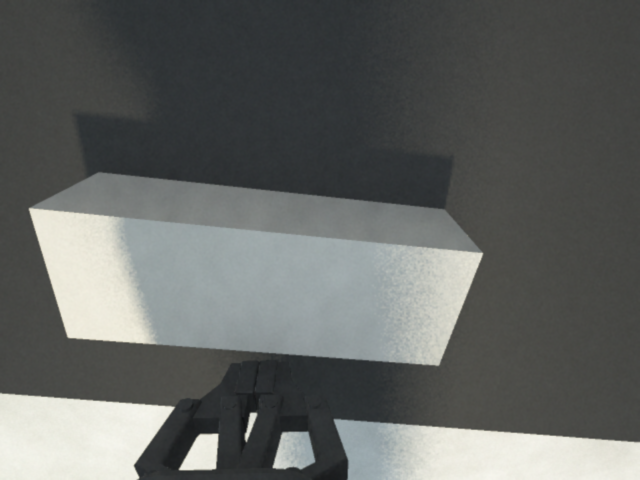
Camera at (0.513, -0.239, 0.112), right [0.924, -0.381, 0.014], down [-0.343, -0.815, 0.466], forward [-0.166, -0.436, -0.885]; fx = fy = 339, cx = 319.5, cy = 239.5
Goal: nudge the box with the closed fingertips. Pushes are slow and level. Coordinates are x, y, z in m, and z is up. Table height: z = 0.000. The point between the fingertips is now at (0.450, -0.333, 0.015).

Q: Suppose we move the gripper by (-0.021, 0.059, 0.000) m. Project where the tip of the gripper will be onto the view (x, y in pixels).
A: (129, 276)

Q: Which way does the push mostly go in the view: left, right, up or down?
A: left

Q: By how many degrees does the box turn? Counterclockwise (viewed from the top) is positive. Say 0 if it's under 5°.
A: -19

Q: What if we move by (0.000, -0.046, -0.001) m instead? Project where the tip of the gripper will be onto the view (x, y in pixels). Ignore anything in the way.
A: (306, 431)
